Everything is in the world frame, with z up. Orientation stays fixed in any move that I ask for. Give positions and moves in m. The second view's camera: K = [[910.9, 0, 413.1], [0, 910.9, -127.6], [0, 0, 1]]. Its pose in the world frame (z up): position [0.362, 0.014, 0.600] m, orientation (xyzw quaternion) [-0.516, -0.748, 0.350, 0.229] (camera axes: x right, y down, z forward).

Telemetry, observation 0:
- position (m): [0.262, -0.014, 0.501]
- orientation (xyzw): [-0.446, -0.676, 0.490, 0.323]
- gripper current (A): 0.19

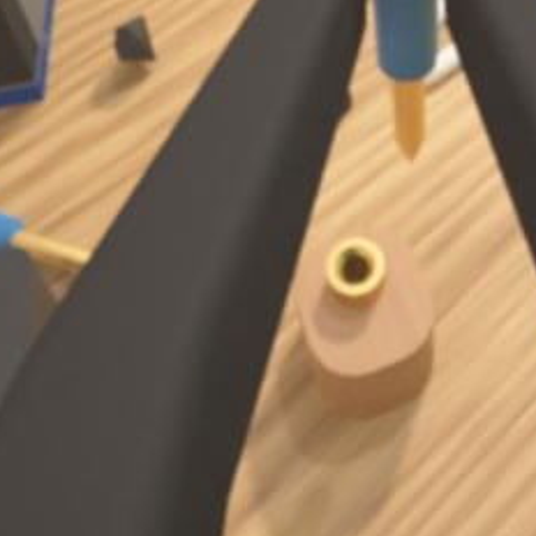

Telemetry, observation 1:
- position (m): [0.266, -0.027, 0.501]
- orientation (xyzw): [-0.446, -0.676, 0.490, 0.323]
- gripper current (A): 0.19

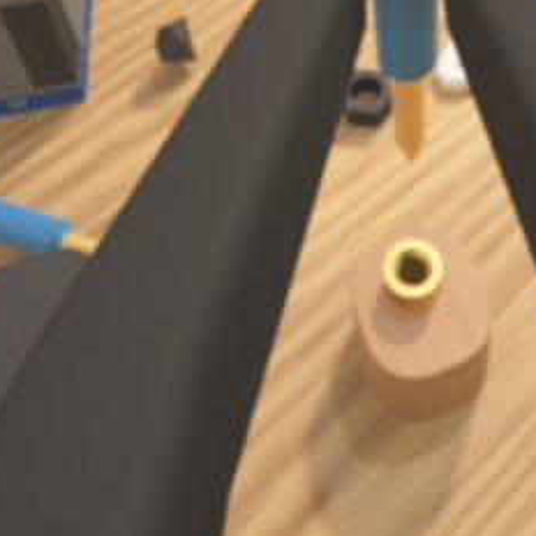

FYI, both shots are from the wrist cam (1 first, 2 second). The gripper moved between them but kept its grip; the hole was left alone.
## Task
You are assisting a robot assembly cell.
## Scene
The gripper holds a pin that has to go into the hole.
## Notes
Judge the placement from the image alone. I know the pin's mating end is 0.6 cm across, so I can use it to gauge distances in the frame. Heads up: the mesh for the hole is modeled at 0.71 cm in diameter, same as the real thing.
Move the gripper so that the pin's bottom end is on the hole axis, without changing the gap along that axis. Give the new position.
[0.263, -0.029, 0.501]
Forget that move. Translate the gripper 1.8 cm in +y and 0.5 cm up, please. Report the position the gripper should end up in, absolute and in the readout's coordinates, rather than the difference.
[0.266, -0.009, 0.506]
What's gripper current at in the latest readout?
0.19 A
